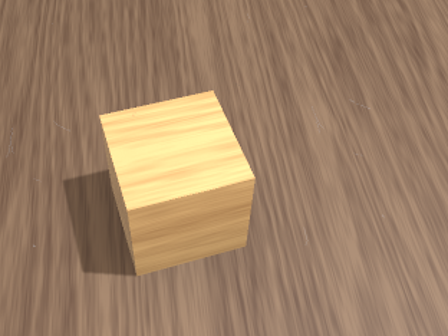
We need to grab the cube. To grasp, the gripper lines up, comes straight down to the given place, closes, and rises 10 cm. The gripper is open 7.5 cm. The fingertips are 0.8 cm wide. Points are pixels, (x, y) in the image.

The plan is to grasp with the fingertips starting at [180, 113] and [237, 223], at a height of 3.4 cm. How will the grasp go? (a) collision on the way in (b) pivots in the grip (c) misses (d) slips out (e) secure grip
e
